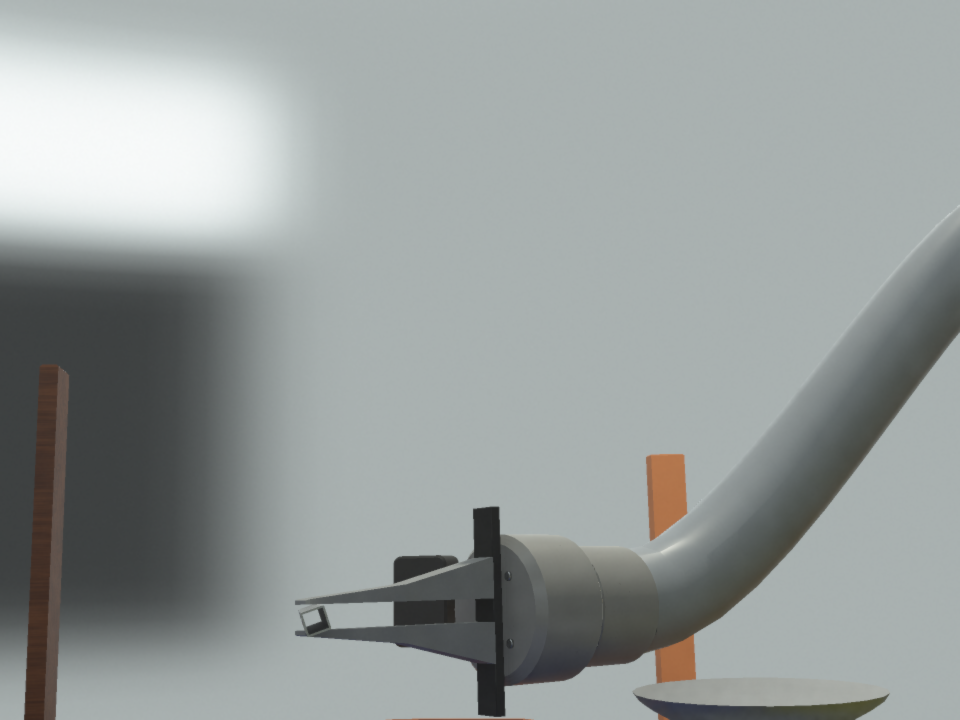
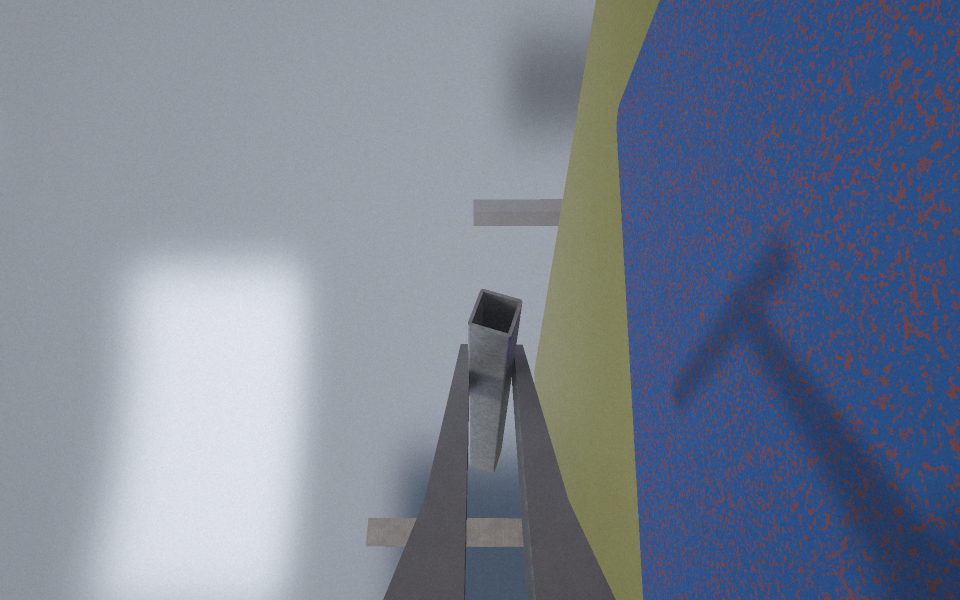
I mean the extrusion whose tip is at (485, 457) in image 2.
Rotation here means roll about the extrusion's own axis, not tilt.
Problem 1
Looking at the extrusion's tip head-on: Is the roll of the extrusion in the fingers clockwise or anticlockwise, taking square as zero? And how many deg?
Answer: 18 degrees anticlockwise
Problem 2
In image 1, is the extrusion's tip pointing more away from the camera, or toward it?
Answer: Toward
